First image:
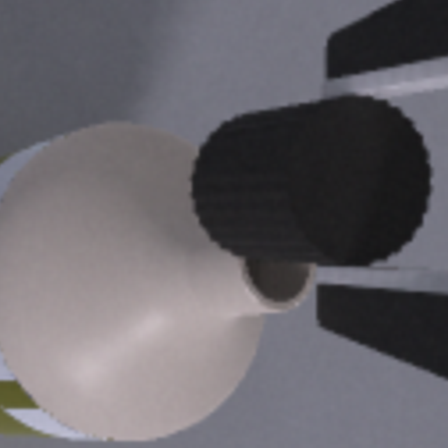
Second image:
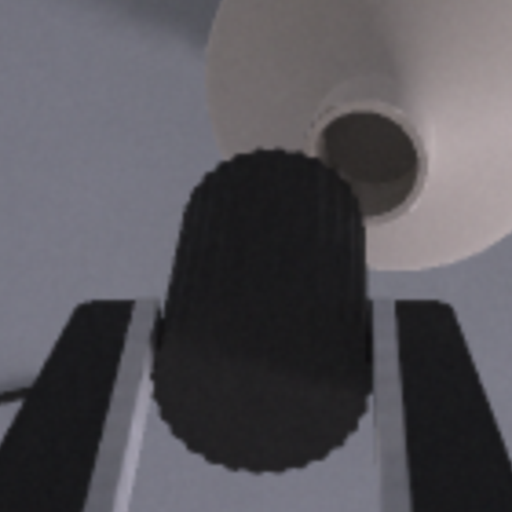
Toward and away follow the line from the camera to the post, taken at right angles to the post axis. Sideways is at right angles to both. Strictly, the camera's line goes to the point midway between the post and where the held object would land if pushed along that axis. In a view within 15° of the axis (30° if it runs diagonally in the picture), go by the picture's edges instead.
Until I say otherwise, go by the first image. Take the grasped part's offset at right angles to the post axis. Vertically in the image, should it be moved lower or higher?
Lower
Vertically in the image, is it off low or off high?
High
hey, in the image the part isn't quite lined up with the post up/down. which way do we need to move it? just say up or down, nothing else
down
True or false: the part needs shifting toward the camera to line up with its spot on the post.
False
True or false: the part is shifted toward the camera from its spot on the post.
True
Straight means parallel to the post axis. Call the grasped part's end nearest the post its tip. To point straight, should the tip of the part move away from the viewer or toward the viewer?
toward
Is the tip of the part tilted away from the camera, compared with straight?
Yes
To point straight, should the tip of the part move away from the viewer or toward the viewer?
toward
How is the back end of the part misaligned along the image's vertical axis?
Tilted down
